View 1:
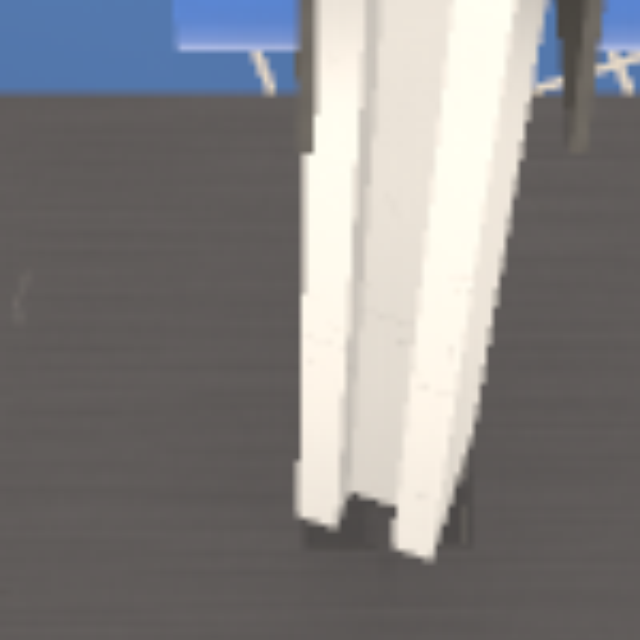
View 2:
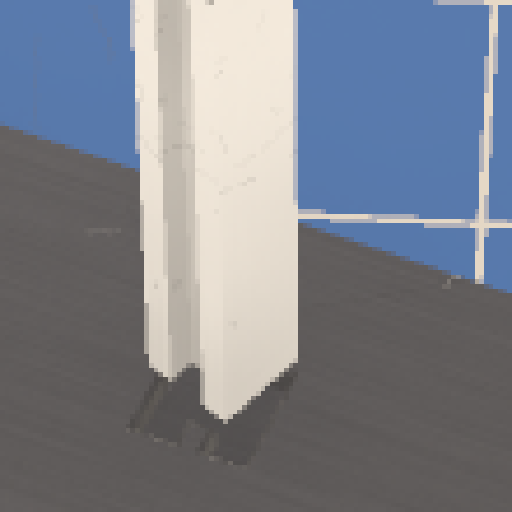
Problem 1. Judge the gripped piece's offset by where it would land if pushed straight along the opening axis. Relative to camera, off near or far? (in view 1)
Near
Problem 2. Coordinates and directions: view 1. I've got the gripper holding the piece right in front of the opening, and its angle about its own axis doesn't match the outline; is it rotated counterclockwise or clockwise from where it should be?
It's rotated 19° clockwise from where it should be.
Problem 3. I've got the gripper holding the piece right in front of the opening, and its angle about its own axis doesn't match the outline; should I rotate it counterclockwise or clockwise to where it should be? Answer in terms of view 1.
Rotate it 19° counterclockwise.
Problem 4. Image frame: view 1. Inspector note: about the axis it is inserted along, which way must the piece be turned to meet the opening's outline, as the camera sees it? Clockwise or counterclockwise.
counterclockwise
